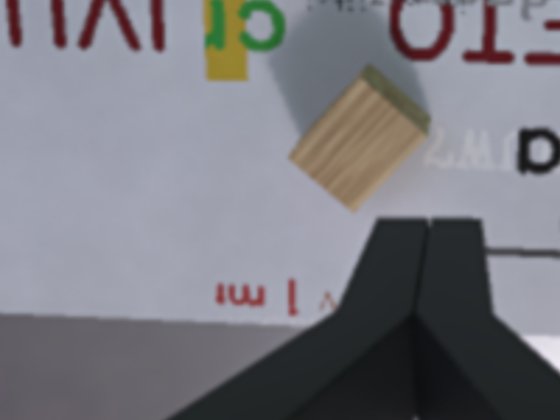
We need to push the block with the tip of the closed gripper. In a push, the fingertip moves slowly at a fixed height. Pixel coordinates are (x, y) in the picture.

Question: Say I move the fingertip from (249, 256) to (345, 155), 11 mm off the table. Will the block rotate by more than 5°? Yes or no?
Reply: No
